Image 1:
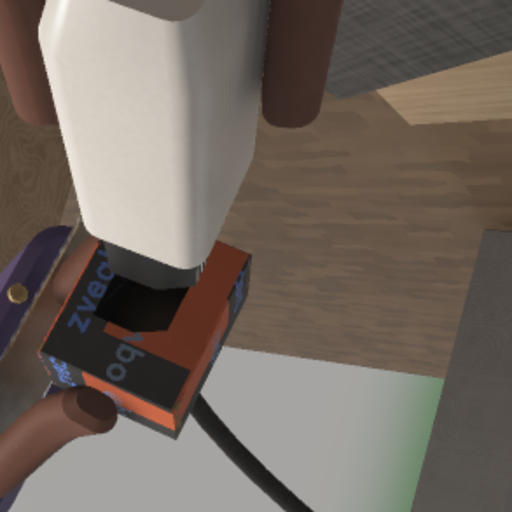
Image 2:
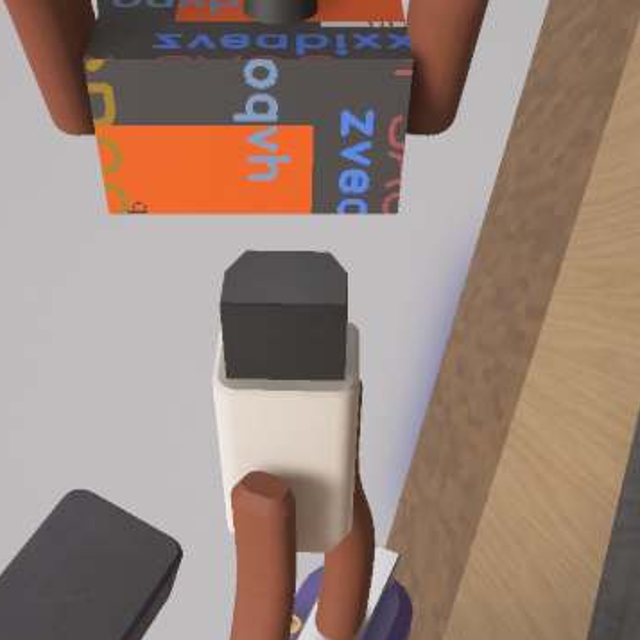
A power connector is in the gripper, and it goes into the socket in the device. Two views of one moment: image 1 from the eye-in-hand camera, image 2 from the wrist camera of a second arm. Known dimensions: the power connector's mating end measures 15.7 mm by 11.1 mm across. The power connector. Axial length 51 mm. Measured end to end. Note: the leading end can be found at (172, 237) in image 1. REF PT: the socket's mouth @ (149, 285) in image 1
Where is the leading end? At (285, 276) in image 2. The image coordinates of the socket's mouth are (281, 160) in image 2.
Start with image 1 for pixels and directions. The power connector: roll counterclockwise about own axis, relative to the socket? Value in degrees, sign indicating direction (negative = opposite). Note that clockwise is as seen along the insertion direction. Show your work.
Across its leading end, its midline runs from (134, 223) to (210, 252)
Matched to the socket, that would run from (134, 221) to (210, 253)
So it's rolled about 3° counterclockwise
So: 3
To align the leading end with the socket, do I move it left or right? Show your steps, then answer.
Leading end at (172, 237), socket at (149, 285)
Gap along the axis ≈ 18.9 mm
Pushed straight in, it lands at (177, 294)
Its miss has a component of 26.4 px right
Scale that way ≈ 6.49 px/mm
Offset = 26.4 / 6.49 = 4.1 mm
So: left
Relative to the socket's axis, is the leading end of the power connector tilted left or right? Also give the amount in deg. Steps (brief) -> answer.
Leading end at (172, 237)
30 mm back along its center line: (164, 97)
If it were straight, that would be at (160, 100)
The difference has a component of 4.7 px right
At about 9.85 px/mm, that's 4.7 / 9.85 = 0.5 mm
Its back end leans asin(0.5 / 30) = 1° that way, so its leading end points left
So: left, 1 degree
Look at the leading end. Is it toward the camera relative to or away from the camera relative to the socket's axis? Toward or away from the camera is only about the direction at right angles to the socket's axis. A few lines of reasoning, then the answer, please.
Image 1: leading end at (172, 237), socket at (149, 285)
Image 2: leading end at (285, 276), socket at (281, 160)
Let g be the gap along the axis, d the offset away from image 1's camera, and s the offset to the right in image 1
s ≈ 4.1 mm
In image 1 it looks 5.8 mm out along the axis: 0.41 g + 0.91 d - 0.03 s = 5.8
In image 2 it looks 14.0 mm out along the axis: 0.86 g + 0.27 d - 0.43 s = 14.0
Solving: g = 19.0 mm, d = -2.0 mm
So: toward
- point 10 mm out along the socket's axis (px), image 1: (144, 256)
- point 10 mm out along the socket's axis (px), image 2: (281, 238)
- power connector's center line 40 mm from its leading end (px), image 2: (290, 480)
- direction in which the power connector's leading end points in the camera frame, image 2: [-0.02, -0.68, -0.73]
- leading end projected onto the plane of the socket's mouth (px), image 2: (285, 138)
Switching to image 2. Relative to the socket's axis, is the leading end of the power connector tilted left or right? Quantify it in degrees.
left, 1 degree
